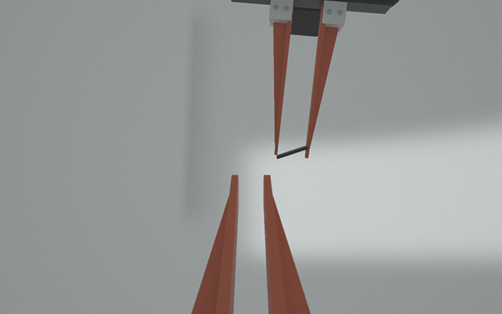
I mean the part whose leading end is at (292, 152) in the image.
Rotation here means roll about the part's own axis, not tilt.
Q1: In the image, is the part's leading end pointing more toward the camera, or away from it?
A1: toward
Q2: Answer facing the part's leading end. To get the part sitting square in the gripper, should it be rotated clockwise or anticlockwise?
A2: clockwise
